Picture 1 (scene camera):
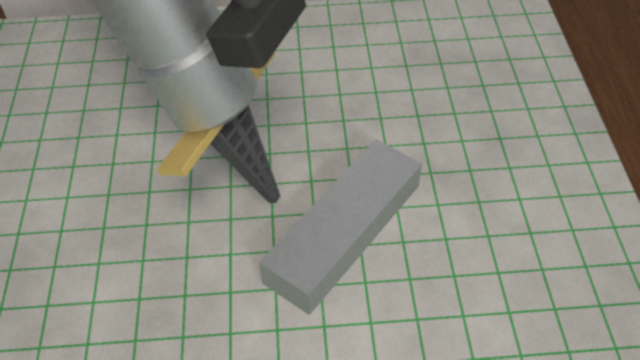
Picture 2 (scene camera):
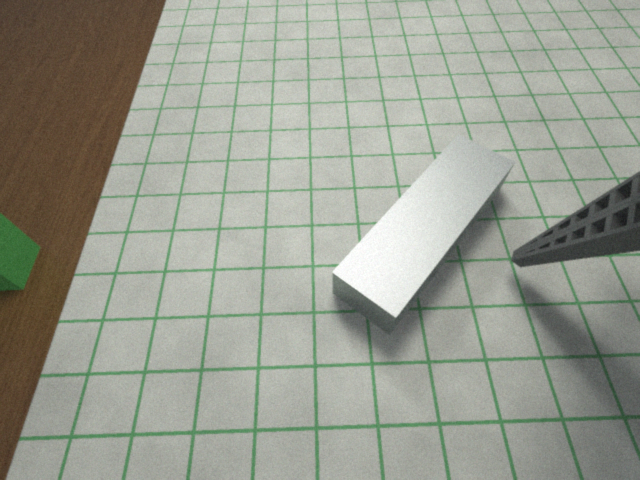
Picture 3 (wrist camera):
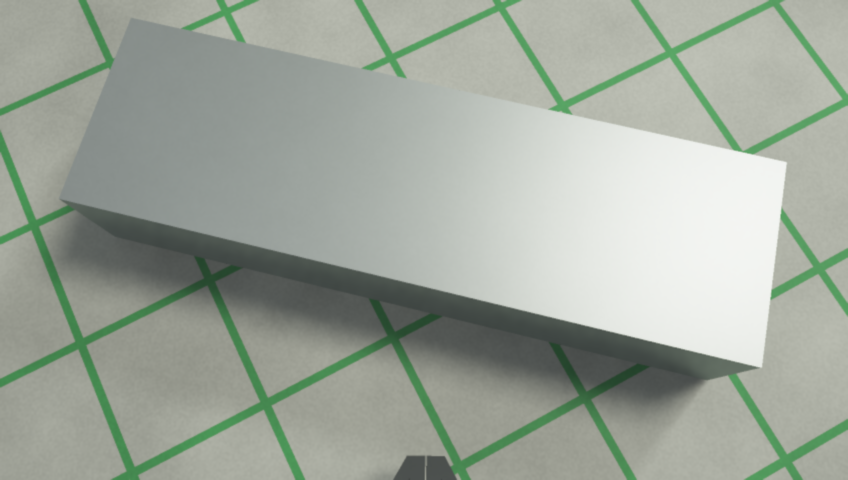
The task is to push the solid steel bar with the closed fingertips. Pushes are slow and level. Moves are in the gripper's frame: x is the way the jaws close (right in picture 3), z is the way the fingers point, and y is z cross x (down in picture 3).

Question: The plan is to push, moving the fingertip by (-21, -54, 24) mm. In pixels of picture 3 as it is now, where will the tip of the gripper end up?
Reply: (338, 196)

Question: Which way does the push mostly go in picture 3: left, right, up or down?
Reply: up

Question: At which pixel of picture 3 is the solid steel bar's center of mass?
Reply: (424, 202)

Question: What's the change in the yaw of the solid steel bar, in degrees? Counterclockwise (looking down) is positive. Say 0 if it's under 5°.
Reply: -18

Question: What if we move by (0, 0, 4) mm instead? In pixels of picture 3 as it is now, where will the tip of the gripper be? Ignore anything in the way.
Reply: (425, 465)

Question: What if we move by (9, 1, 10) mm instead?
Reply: (466, 457)

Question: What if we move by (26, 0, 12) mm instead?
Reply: (546, 451)

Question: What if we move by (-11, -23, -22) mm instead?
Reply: (363, 404)

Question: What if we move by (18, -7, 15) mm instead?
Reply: (506, 415)
